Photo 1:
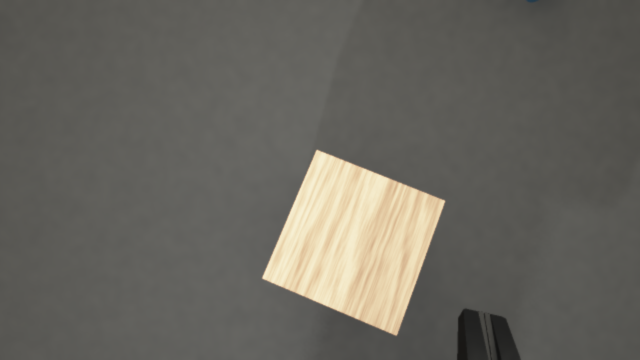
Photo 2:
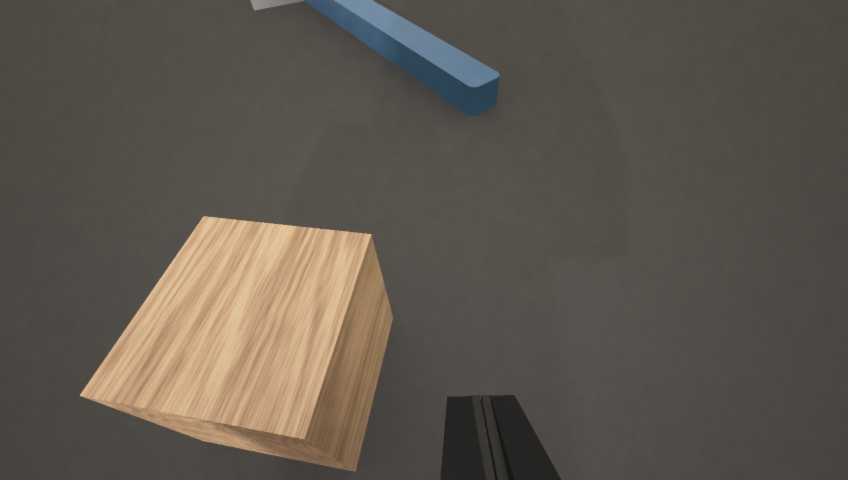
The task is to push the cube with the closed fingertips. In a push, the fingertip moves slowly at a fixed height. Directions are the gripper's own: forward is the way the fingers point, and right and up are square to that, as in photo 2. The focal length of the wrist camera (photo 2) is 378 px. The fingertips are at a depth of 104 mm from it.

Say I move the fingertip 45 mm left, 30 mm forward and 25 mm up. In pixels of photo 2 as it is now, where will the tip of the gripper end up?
[335, 287]

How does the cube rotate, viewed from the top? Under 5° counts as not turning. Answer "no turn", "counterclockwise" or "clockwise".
counterclockwise

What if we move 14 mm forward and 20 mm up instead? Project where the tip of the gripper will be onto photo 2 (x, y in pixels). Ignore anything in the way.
[474, 314]

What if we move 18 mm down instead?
[481, 458]
